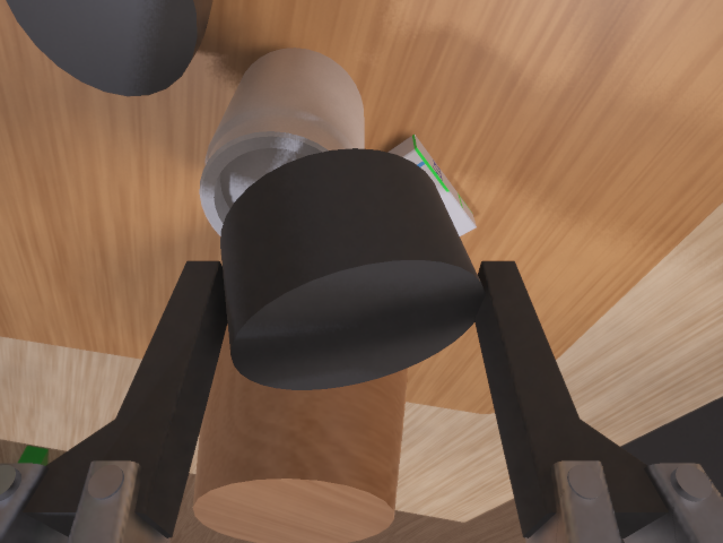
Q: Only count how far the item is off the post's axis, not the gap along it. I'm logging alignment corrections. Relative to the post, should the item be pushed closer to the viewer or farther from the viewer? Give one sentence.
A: It should be pushed farther from the viewer.
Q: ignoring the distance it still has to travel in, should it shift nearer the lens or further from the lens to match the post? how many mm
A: further from the lens, 17.1 mm
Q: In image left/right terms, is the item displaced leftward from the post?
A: No
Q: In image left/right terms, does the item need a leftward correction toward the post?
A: Yes
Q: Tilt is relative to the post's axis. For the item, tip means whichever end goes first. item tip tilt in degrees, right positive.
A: -16
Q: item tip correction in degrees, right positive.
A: 16
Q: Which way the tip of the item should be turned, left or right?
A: It should be turned to the right.
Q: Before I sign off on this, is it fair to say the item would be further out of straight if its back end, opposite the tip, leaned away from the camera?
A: Yes
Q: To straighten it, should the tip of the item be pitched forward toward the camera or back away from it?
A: The tip should be pitched back away from the camera.
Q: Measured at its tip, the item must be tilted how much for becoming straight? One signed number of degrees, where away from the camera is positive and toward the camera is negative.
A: +9°
